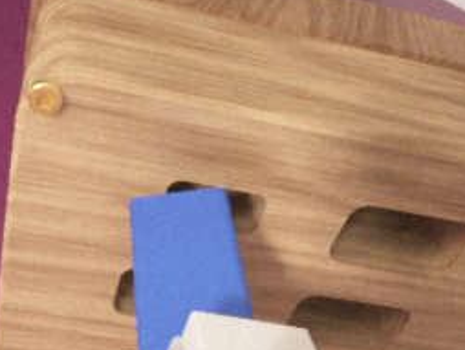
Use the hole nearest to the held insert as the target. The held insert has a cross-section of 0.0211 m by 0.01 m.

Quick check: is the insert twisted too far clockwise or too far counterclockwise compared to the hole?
counterclockwise
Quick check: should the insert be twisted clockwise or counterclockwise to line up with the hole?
clockwise
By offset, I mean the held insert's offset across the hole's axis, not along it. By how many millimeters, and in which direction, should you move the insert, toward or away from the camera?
6.3 mm away from the camera
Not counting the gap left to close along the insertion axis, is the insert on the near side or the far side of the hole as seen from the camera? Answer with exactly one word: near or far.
near
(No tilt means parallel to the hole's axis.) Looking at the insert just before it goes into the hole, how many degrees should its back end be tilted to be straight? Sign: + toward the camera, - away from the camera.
+6°
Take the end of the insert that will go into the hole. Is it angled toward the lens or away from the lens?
Toward the lens
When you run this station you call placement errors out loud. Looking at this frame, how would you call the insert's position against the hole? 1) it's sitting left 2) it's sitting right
1
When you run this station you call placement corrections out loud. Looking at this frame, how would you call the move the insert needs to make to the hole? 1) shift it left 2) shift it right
2
